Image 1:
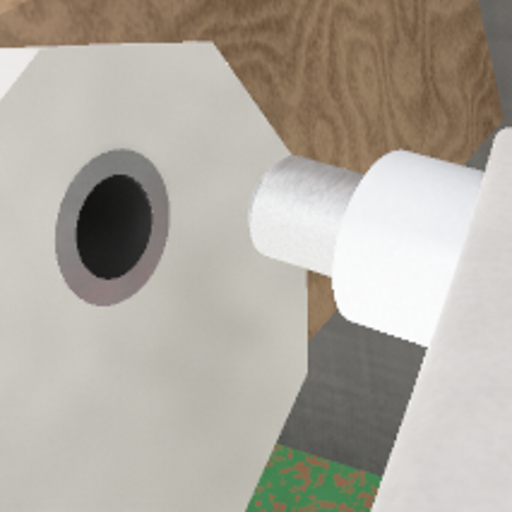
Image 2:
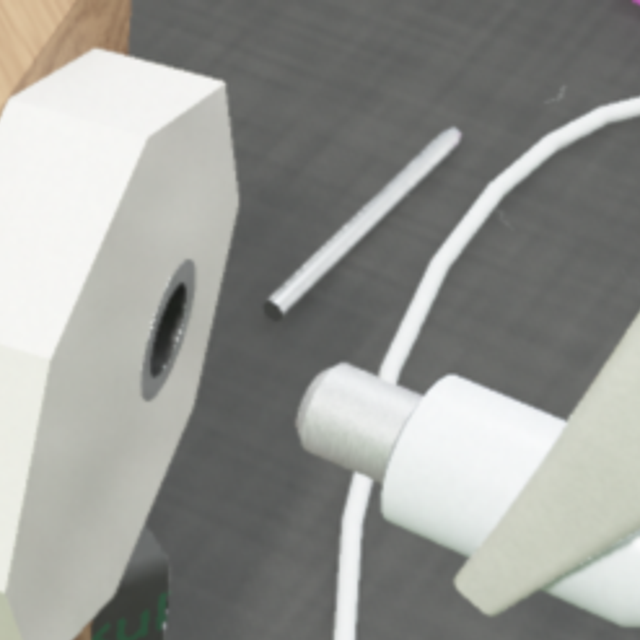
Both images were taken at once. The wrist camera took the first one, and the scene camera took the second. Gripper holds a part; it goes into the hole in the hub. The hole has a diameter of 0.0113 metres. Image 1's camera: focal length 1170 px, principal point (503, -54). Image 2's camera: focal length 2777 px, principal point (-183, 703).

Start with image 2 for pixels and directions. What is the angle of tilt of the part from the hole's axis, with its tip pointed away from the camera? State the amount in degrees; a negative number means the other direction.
10
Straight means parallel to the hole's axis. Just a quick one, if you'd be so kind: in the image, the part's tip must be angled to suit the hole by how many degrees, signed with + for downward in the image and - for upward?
+6°
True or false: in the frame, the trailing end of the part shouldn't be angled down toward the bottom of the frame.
True
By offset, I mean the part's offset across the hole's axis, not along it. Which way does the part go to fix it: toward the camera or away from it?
Toward the camera, 4.3 mm.
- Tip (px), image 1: (270, 201)
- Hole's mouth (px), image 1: (115, 226)
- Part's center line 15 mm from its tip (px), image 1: (390, 237)
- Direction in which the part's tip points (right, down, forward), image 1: [-0.90, -0.15, 0.42]
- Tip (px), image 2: (314, 402)
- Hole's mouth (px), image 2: (168, 330)
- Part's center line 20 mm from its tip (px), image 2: (470, 469)
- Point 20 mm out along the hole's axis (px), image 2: (334, 379)
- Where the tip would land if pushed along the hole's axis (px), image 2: (168, 358)
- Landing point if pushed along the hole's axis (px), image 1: (144, 194)
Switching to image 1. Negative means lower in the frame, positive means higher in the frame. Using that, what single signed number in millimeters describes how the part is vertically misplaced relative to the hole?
+3.7 mm
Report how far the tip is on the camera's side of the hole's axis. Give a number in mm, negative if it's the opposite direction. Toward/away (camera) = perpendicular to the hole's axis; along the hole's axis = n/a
-3.8
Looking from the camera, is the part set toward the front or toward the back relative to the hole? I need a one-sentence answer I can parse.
It is set toward the back.
